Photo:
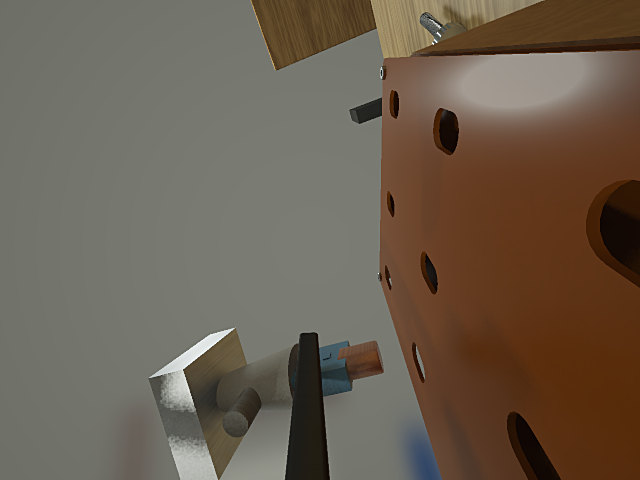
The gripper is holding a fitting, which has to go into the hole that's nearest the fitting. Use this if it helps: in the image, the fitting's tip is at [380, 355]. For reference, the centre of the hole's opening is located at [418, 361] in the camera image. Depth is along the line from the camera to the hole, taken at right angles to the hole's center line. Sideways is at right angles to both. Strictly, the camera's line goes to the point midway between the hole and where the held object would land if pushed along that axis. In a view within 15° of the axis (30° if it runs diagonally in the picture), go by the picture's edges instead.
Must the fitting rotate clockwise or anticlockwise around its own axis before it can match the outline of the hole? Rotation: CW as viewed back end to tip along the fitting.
Clockwise
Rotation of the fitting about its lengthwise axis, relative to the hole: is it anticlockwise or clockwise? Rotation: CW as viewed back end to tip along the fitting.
Anticlockwise
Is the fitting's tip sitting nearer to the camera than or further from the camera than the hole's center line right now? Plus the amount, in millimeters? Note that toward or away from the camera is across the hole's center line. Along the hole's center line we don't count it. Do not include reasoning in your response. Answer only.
Nearer, 12.3 mm
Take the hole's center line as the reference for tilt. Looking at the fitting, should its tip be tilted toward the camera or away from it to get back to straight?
away
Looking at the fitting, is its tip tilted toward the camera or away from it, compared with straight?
toward
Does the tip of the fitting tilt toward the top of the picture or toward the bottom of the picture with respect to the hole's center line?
Up
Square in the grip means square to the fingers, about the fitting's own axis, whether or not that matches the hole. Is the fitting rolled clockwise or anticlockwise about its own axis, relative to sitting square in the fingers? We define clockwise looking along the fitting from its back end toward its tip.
Anticlockwise
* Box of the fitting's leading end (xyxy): [376, 340, 384, 372]
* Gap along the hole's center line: 15.9 mm
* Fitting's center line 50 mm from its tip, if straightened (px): [243, 364]
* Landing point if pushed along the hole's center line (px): [424, 352]
